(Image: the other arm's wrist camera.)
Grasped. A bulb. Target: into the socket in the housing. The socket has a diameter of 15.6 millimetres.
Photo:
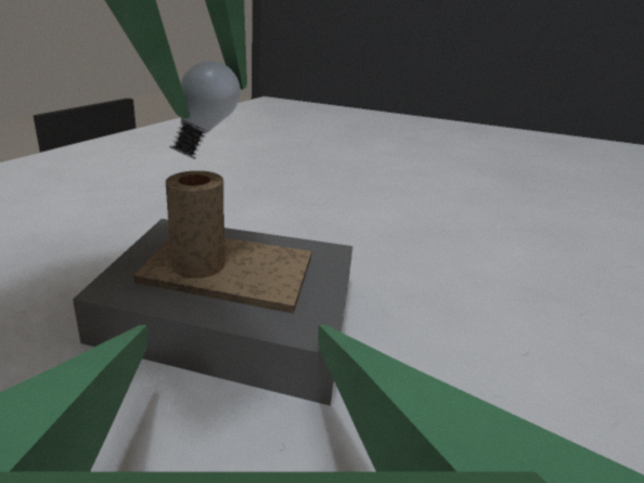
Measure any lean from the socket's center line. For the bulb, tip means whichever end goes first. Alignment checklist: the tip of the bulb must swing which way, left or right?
right
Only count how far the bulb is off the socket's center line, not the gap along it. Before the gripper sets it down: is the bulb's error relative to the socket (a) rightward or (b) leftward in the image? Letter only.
b
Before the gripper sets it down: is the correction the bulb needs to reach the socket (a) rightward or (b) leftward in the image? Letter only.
a
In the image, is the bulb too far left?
Yes
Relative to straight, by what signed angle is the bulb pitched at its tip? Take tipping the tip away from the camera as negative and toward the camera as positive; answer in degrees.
+17°
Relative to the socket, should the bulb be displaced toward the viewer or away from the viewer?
Away from the viewer
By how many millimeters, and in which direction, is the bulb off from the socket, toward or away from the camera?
3.0 mm toward the camera
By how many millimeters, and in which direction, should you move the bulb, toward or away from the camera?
3.0 mm away from the camera
